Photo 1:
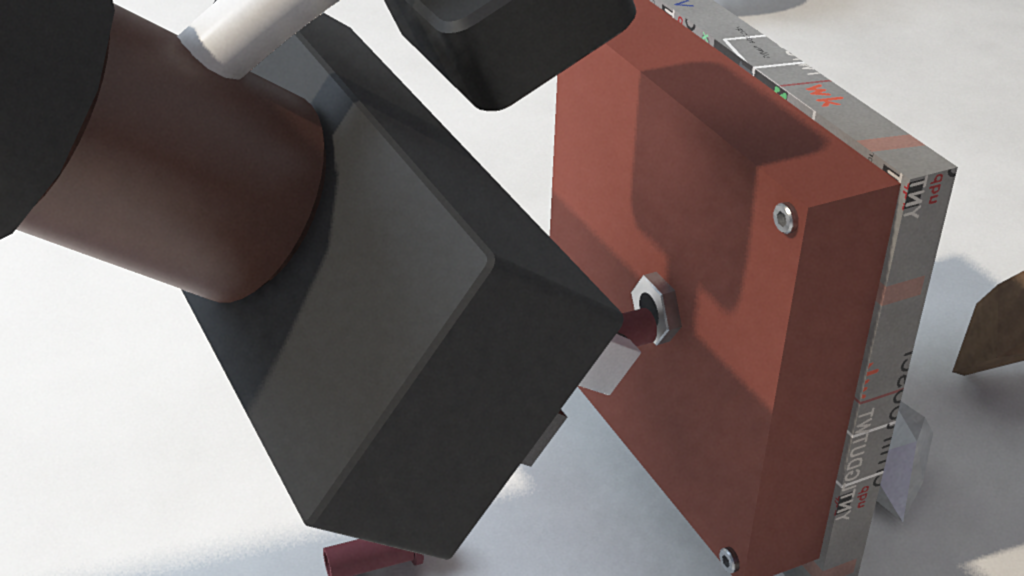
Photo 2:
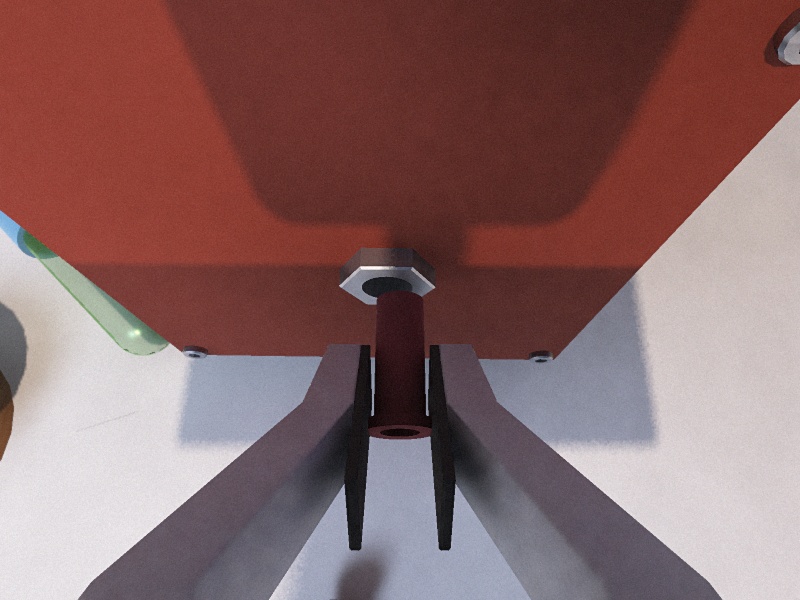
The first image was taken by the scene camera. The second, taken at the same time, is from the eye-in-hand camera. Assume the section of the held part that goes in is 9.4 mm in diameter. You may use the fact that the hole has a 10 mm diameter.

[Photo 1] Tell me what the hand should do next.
Move the held part 3.6 mm toward the top of the picture. Then guide it straight in.
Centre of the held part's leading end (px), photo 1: (647, 325)
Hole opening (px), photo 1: (648, 310)
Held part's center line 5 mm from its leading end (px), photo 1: (631, 329)
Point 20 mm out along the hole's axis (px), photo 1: (581, 329)
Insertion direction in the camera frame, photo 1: [0.90, -0.23, 0.37]
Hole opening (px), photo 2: (387, 288)
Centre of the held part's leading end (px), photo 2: (399, 301)
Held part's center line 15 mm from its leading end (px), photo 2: (399, 373)
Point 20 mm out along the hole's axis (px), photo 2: (384, 388)
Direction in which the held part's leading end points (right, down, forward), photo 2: [0.00, -0.90, 0.44]
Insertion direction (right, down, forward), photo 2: [0.02, -0.91, 0.41]
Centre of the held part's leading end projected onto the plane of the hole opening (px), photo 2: (400, 294)
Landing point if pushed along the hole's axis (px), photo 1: (652, 323)
